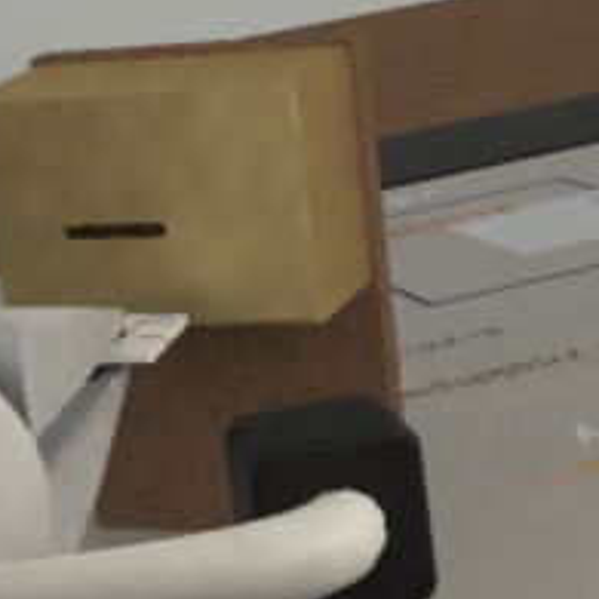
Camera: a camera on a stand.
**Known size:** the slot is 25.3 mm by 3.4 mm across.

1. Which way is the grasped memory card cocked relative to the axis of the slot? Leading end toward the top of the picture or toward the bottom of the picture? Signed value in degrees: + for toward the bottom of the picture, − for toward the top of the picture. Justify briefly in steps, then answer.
Leading end at (137, 319)
20 mm back along its center line: (113, 344)
If it were straight, that would be at (101, 346)
The difference has a component of 3.5 px toward the top of the picture
At about 4.3 px/mm, that's 3.5 / 4.3 = 0.8 mm
Its tail end leans asin(0.8 / 20) = 2° that way, so its leading end points toward the bottom of the picture
Answer: 2
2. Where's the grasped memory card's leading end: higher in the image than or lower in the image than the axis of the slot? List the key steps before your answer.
Leading end at (137, 319), slot at (114, 231)
Gap along the axis ≈ 8.9 mm
Pushed straight in, it lands at (152, 308)
Its miss has a component of 72.0 px toward the bottom of the picture
Scale that way ≈ 4.16 px/mm
Offset = 72.0 / 4.16 = 17.3 mm
Answer: lower
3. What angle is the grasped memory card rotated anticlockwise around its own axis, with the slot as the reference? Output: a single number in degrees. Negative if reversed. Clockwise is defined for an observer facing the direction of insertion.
-1
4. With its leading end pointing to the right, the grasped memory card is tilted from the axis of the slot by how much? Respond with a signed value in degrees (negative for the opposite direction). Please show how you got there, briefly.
Leading end at (137, 319)
20 mm back along its center line: (113, 344)
If it were straight, that would be at (101, 346)
The difference has a component of 11.6 px to the right
At about 4.19 px/mm, that's 11.6 / 4.19 = 2.8 mm
Its tail end leans asin(2.8 / 20) = 8° that way, so its leading end points to the left
Answer: -8
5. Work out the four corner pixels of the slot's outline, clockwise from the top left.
(64, 225), (164, 222), (166, 236), (66, 240)
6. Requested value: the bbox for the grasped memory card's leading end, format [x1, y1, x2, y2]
[86, 313, 188, 325]
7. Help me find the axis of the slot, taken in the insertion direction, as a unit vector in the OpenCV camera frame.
[0.41, -0.35, 0.84]
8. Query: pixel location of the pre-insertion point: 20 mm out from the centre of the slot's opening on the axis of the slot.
(78, 254)
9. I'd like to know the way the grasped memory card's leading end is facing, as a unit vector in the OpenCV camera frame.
[0.27, -0.33, 0.90]
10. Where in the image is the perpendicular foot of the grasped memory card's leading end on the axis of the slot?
(98, 241)
